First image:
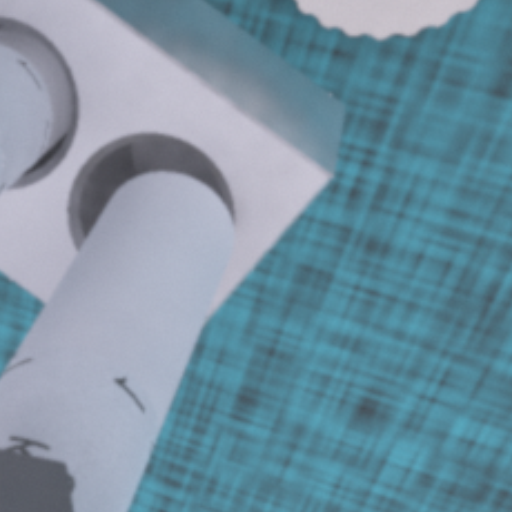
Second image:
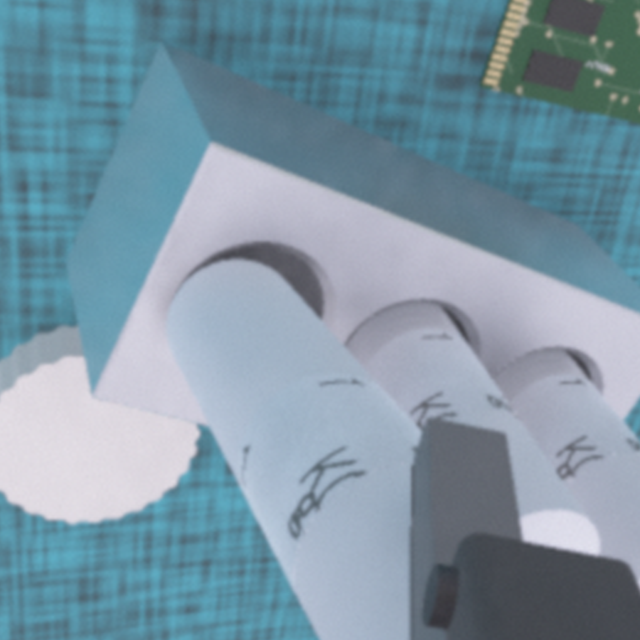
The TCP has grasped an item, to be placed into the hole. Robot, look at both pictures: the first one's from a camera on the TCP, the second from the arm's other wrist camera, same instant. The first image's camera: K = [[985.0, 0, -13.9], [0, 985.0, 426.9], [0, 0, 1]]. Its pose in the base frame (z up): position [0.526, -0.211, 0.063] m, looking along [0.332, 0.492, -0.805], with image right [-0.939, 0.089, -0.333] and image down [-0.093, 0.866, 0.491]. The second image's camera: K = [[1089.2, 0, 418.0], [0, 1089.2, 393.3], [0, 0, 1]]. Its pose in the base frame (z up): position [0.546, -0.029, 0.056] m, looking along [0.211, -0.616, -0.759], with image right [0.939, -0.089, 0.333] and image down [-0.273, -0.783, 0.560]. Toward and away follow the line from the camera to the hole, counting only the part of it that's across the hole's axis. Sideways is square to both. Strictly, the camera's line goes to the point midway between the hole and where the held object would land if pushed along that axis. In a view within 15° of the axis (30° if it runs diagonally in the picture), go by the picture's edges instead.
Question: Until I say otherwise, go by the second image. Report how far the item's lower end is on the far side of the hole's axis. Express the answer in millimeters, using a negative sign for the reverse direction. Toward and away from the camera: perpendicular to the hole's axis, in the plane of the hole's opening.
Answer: -2.4
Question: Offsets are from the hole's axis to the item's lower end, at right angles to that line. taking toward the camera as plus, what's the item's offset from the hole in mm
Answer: +2.4 mm
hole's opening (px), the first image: (148, 217)
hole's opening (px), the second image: (254, 318)
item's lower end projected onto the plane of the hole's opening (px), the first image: (171, 226)
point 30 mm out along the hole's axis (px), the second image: (291, 404)
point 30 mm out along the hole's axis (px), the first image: (114, 272)
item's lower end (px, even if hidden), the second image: (232, 323)
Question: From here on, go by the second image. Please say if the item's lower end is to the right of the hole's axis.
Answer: no
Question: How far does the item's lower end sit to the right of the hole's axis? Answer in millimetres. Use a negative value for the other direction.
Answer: -4.2
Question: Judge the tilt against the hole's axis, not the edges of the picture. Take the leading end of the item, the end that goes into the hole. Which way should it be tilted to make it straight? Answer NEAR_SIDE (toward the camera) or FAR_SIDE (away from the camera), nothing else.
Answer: NEAR_SIDE
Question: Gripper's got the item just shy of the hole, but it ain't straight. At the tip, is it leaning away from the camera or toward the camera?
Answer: Away
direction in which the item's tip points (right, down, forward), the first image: [0.38, -0.63, 0.68]
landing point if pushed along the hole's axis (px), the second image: (230, 316)
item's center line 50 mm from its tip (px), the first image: (91, 382)
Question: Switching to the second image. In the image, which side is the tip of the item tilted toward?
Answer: Left
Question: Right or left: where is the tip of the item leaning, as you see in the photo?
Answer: left
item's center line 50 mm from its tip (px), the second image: (308, 431)
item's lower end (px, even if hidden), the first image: (168, 230)
